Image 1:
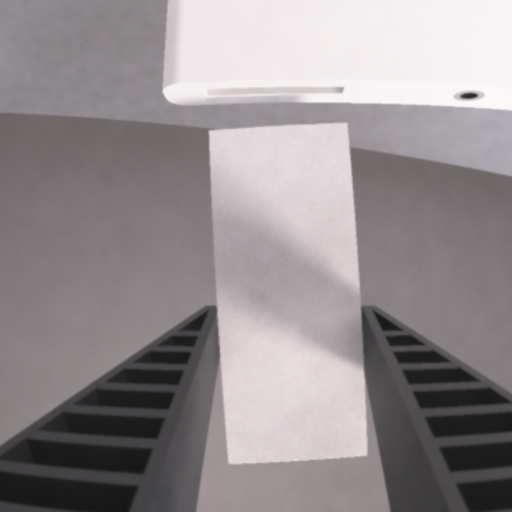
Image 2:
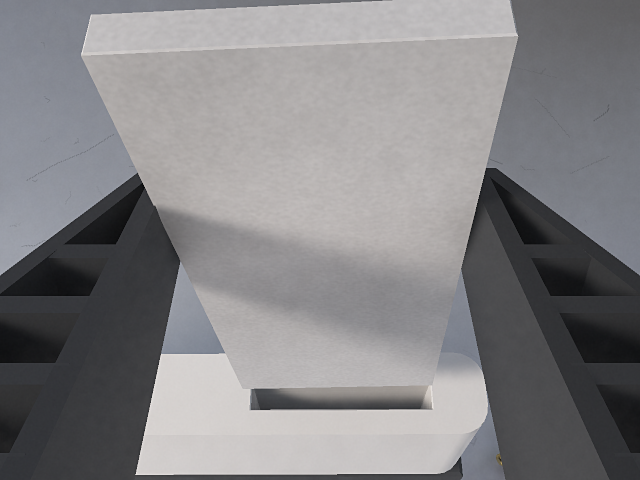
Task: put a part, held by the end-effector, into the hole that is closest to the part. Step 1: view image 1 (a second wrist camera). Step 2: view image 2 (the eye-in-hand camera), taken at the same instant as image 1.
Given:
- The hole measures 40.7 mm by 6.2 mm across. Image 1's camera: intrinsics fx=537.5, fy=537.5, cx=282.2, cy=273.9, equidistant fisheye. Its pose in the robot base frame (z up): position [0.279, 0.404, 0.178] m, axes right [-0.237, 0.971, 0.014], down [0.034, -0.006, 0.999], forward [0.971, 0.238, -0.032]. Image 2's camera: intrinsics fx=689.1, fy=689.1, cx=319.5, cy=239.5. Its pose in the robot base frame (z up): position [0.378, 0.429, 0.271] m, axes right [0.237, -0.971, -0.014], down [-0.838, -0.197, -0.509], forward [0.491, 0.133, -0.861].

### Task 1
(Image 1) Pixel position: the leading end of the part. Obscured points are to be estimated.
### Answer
(278, 128)
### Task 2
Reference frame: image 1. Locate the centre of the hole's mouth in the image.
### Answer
(273, 91)
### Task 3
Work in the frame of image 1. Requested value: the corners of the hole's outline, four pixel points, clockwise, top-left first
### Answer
(204, 89), (343, 87), (341, 94), (206, 96)
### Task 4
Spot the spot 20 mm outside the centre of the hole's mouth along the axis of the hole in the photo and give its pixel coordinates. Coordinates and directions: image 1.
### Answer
(274, 155)
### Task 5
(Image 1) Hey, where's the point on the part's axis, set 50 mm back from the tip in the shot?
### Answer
(288, 300)
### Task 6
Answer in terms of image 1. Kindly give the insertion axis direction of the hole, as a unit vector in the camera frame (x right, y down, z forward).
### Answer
[-0.01, -1.00, 0.03]
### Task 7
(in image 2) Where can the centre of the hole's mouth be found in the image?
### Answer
(341, 395)
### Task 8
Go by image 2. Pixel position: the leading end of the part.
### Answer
(336, 375)
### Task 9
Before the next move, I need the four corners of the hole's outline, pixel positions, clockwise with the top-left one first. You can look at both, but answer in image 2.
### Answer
(252, 382), (430, 381), (432, 408), (250, 409)
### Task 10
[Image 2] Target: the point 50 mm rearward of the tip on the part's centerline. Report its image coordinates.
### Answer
(323, 262)
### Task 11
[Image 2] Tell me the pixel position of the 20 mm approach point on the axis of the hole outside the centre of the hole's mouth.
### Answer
(342, 364)
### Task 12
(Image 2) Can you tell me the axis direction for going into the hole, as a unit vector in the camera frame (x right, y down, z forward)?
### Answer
[0.01, 0.51, 0.86]
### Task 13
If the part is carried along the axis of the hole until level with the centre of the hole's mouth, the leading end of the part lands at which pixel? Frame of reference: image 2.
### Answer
(336, 392)
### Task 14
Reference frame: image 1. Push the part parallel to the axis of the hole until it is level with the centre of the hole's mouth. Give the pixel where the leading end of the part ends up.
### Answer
(277, 92)
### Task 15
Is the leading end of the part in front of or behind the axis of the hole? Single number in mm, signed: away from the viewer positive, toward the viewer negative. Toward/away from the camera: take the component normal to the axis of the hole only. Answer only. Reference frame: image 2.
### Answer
0.7
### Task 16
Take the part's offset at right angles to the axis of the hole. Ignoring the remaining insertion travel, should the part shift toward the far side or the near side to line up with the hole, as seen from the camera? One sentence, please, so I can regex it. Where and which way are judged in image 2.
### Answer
It should shift toward the near side.
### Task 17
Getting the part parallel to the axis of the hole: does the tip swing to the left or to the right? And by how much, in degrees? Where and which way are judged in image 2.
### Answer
left, 3°
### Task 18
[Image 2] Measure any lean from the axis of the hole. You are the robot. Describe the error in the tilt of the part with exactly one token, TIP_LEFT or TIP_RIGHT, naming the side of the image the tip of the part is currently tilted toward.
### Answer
TIP_RIGHT
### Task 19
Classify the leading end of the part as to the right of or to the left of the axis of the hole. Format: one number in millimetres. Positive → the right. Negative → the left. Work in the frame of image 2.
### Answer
-1.1
